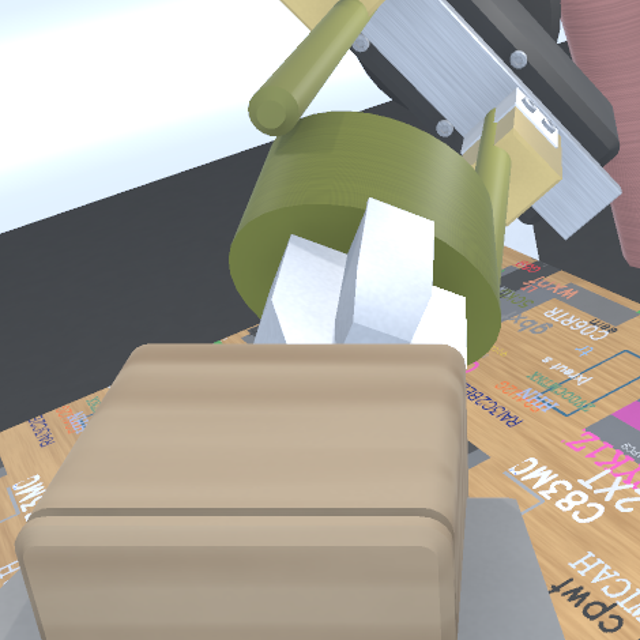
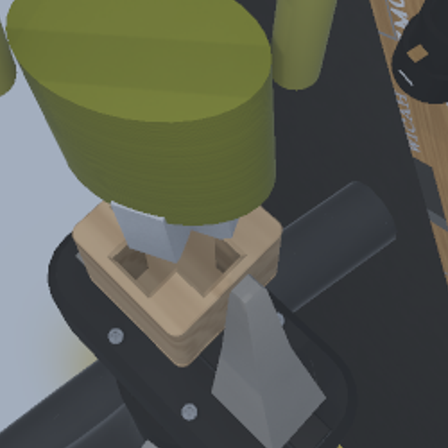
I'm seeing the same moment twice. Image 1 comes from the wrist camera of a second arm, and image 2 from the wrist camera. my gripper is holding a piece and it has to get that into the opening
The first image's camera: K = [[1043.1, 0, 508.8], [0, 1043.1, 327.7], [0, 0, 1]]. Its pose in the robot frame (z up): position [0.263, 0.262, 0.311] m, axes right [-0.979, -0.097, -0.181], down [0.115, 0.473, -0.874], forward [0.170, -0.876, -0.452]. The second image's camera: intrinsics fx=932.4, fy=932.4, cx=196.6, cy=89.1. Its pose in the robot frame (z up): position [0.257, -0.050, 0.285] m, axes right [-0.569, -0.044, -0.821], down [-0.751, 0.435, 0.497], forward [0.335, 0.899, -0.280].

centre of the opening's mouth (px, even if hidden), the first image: [311, 478]
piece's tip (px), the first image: [354, 394]
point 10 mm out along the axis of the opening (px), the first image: [324, 430]
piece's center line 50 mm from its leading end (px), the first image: [377, 232]
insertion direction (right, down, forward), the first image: [0.00, 0.48, -0.87]
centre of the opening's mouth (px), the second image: [176, 230]
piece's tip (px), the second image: [181, 208]
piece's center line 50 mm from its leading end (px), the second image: [151, 97]
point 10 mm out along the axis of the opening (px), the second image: [174, 214]
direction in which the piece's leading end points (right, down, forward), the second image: [0.09, 0.50, 0.86]
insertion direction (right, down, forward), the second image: [0.03, 0.49, 0.87]
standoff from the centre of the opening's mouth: 18.3 mm
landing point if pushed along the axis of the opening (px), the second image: [184, 237]
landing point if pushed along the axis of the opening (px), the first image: [333, 478]

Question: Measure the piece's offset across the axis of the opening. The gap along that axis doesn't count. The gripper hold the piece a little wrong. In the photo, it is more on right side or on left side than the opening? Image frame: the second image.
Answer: Right side

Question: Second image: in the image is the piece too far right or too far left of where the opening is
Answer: too far right

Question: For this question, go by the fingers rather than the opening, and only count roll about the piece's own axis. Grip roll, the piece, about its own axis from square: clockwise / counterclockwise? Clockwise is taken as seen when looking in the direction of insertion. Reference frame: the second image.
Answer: clockwise

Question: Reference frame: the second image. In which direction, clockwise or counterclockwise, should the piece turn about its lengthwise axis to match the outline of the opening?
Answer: clockwise

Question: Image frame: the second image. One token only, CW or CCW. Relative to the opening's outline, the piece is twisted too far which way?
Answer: CCW

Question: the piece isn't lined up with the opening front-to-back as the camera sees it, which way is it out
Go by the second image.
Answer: forward, toward the camera

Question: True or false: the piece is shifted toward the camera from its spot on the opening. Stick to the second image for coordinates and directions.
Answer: True

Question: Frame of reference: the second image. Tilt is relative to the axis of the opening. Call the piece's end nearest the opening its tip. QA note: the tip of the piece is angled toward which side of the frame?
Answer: Right

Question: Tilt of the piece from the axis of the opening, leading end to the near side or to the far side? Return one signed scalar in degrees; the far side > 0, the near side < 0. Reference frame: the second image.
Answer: -1
